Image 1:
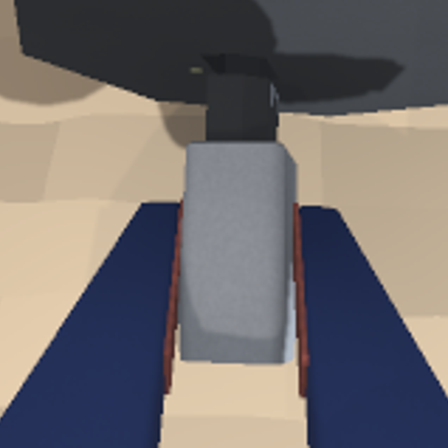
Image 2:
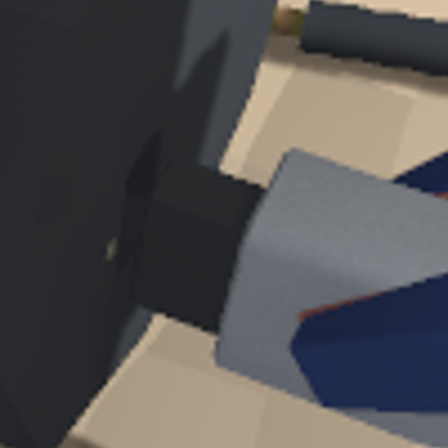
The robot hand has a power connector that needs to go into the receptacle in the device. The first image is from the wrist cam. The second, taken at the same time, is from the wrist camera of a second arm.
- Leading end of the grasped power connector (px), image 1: (245, 85)
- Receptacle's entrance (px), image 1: (242, 68)
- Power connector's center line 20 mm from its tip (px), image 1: (242, 210)
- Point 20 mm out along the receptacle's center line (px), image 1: (236, 193)
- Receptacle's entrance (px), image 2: (139, 198)
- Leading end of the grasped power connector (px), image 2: (154, 222)
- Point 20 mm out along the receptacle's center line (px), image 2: (314, 261)
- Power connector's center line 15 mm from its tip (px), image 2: (284, 270)
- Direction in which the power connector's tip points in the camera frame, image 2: [-0.90, -0.36, 0.27]
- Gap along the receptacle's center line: 2.1 mm
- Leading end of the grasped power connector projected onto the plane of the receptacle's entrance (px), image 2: (137, 216)
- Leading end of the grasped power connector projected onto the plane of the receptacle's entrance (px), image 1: (246, 73)
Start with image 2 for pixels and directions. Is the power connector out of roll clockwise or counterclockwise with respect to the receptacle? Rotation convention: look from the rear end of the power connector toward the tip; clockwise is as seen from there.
Clockwise
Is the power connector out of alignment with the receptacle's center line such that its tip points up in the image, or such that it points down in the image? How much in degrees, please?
0.3° up
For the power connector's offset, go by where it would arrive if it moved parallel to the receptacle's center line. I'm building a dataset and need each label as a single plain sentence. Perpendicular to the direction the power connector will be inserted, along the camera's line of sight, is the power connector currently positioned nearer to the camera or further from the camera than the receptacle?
It is positioned further from the camera.
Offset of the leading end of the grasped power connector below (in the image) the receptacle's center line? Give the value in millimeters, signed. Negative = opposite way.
+1.9
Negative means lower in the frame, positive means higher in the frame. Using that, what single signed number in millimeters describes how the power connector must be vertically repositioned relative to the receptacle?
+1.9 mm
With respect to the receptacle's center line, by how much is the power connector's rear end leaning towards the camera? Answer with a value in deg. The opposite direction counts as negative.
-1.7
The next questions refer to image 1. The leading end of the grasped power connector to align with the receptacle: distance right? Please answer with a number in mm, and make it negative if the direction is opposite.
-0.7
